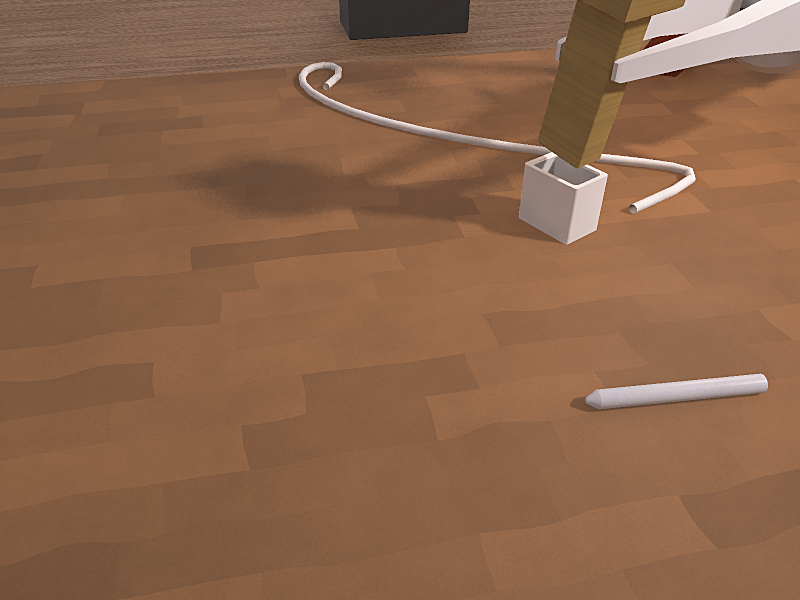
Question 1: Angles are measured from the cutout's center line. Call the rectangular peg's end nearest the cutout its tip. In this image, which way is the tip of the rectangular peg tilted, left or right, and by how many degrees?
Left, 7.4 degrees
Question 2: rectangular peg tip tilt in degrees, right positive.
-7.4
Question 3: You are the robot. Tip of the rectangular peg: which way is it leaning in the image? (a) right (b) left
b
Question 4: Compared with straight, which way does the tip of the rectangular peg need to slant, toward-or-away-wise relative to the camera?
Toward the camera
